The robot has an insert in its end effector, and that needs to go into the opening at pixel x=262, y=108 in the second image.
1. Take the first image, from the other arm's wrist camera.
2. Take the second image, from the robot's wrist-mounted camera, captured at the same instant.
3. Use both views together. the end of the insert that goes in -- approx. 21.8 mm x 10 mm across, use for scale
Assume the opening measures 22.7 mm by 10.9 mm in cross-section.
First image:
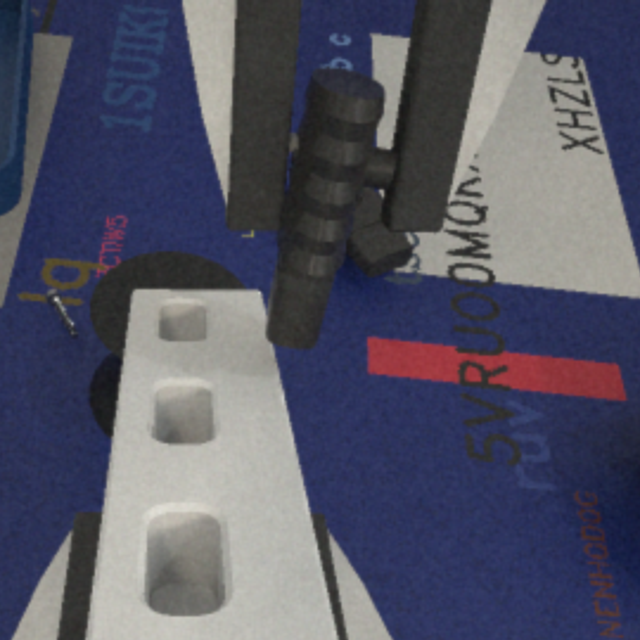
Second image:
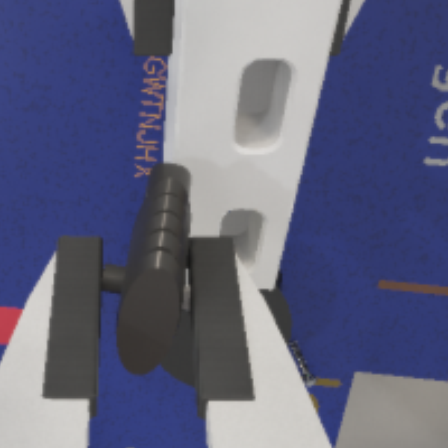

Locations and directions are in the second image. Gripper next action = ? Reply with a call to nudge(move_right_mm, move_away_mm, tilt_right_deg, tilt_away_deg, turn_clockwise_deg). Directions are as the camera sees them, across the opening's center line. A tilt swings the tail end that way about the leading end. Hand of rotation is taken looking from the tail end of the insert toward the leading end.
nudge(24.7, -15.0, 7, 2, -7)
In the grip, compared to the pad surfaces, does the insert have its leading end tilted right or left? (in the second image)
right
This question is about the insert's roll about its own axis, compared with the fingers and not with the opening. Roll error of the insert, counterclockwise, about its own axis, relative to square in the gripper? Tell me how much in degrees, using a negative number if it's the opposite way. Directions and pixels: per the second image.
-7
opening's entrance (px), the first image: [183, 408]
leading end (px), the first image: [290, 326]
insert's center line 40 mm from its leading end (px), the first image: [346, 86]
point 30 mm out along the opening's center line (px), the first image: [184, 236]
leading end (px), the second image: [165, 198]
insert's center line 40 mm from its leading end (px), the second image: [147, 323]
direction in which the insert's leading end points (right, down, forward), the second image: [0.14, -0.72, 0.68]
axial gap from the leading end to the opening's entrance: 7 mm
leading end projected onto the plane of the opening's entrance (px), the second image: [164, 179]
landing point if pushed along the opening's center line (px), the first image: [286, 361]
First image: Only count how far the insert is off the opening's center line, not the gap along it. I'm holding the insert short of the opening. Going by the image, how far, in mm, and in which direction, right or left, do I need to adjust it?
19 mm, left
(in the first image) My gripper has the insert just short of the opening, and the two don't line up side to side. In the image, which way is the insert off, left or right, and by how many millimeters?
Right, 19 mm
